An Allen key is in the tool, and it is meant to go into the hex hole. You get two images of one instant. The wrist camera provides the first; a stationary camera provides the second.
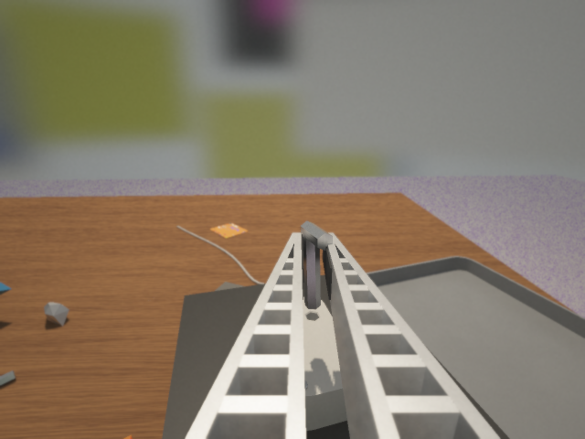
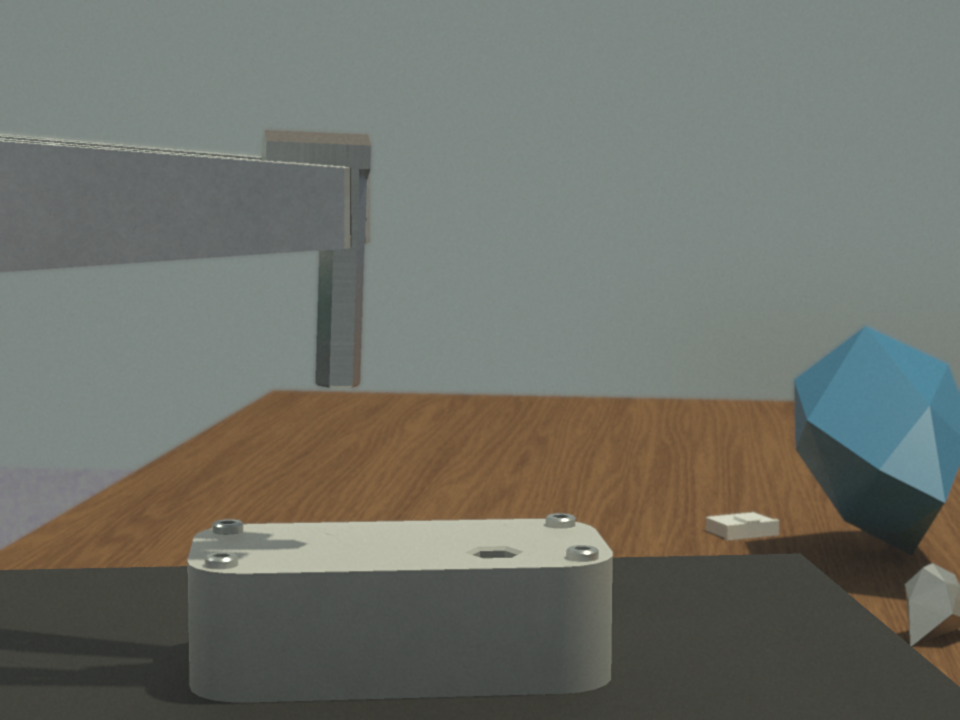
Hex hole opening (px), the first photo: (312, 315)
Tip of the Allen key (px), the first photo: (312, 305)
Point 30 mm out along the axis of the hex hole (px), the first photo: (313, 270)
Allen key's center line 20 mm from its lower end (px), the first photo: (311, 267)
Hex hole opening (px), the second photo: (494, 552)
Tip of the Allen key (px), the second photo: (337, 386)
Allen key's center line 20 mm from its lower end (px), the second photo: (341, 263)
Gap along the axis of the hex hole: 26 mm
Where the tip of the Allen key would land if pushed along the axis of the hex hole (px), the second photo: (338, 543)
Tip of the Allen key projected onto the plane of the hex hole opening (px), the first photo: (311, 350)
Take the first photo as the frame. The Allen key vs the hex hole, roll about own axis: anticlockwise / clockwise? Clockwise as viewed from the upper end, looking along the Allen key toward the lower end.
Anticlockwise
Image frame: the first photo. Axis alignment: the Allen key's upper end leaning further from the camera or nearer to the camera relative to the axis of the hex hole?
Further
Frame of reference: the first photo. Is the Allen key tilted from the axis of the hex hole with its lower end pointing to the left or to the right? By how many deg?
2° right
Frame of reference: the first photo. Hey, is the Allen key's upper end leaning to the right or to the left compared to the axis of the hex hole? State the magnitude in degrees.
2° left
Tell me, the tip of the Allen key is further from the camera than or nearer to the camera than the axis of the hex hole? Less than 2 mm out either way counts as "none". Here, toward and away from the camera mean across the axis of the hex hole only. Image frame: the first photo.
Nearer
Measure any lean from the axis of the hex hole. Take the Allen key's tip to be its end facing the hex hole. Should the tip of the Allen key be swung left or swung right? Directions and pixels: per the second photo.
It should be swung right.
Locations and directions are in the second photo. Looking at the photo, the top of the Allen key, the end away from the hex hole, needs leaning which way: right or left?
left
